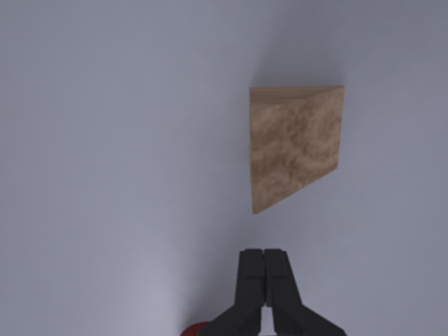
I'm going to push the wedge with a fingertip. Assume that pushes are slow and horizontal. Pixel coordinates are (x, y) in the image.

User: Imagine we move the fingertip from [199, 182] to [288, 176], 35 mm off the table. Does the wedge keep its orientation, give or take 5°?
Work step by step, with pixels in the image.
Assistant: In the image, it goes mostly right.
The center of mass is at [285, 138]. Projected to the push's height, it's at [291, 155].
The push's line passes below the center of mass.
Pushing right, below the center of mass, turns it counterclockwise.
Answer: No
